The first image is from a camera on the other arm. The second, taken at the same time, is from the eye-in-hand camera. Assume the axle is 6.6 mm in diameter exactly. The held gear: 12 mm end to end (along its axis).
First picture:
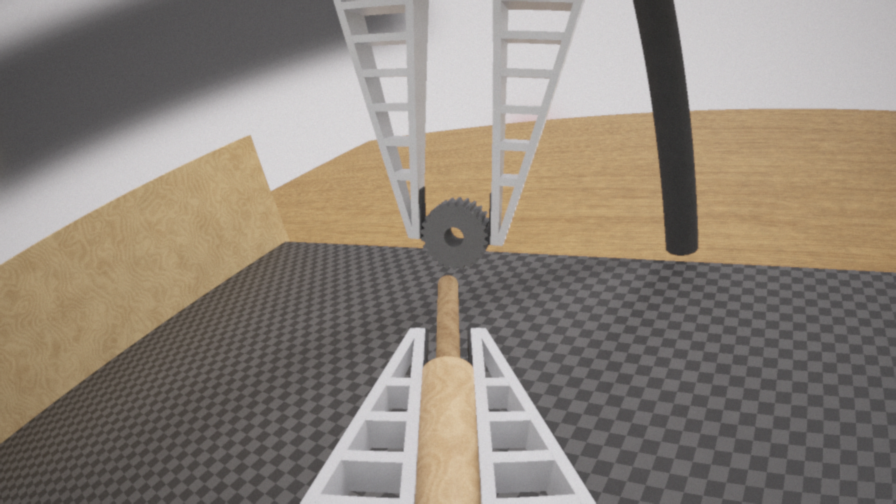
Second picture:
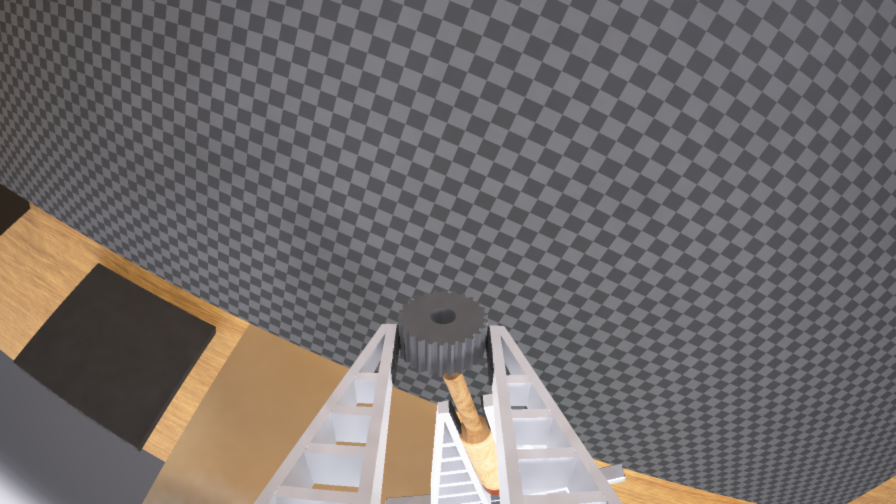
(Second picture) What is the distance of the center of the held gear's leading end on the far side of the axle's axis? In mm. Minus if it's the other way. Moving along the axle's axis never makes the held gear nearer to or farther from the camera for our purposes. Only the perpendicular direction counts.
-6.2
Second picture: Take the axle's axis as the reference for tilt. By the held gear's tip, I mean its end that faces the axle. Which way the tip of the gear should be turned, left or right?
It should be turned to the right.
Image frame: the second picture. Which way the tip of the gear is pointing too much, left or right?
It points too much to the left.
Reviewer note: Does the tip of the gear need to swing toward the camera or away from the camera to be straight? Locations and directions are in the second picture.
The tip needs to swing 7° away from the camera.
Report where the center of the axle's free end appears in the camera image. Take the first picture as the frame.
(447, 283)
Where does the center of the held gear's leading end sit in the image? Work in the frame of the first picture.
(453, 237)
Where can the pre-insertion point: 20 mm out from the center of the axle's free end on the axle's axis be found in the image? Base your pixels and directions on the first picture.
(447, 253)
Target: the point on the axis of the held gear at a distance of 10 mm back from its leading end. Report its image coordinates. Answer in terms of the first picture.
(459, 230)
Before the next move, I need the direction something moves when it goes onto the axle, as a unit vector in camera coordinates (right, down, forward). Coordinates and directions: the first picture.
[0.00, 0.50, -0.87]
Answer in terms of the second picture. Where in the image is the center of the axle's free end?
(451, 371)
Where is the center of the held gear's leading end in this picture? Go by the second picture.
(442, 346)
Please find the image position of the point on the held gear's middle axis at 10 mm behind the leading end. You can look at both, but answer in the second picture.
(443, 320)
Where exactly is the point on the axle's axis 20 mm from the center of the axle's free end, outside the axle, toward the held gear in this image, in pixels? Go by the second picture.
(437, 336)
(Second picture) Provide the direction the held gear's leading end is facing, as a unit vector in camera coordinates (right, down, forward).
[-0.02, 0.86, 0.51]
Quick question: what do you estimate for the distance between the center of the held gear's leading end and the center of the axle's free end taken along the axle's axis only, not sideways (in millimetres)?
21.9 mm
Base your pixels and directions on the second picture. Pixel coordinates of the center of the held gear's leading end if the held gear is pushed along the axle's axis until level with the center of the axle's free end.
(458, 385)
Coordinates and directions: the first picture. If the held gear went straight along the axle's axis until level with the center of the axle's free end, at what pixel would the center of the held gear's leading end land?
(454, 268)
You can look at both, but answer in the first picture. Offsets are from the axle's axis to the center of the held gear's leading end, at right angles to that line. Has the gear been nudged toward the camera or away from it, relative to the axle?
Toward it
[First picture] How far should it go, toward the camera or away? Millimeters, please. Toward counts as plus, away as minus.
-5.9 mm
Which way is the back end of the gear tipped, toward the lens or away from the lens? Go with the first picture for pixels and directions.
Away from the lens
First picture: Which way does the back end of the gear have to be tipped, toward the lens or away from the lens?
Toward the lens
